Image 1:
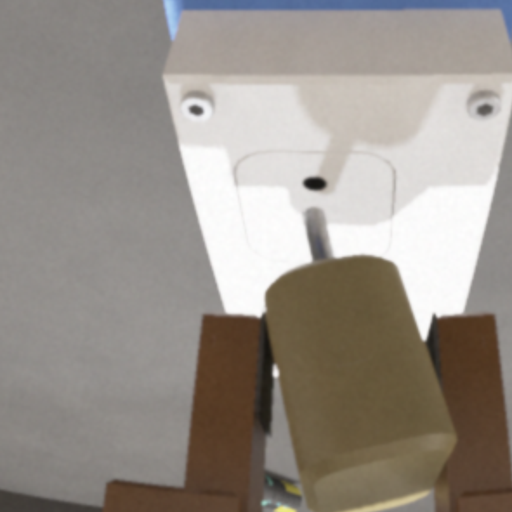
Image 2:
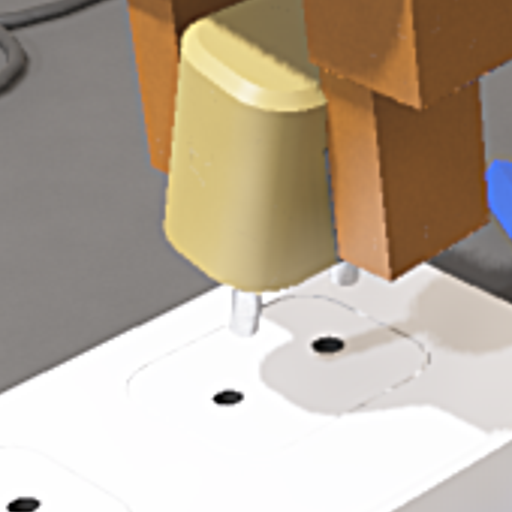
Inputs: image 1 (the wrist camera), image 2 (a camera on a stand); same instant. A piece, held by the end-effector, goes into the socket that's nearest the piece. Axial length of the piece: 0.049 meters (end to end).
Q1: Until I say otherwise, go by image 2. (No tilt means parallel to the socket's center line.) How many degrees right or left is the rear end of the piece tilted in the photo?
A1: 8.1° right.
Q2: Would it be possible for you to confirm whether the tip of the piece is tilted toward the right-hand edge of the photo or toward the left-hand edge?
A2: It is tilted toward the left-hand edge.
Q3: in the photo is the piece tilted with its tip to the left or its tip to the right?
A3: left
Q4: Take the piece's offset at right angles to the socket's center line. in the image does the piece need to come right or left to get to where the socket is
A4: left
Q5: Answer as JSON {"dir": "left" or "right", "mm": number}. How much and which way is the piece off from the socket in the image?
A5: {"dir": "right", "mm": 2.7}
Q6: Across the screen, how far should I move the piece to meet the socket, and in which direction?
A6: 2.7 mm to the left
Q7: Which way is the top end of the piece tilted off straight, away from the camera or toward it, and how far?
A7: Toward the camera, 10.4 degrees
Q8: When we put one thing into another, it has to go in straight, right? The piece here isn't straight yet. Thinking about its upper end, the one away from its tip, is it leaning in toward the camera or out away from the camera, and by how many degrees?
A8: In toward the camera, 10.4 degrees.
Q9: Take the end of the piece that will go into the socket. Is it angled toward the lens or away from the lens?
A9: Away from the lens
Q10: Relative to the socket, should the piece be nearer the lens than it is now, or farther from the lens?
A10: Nearer
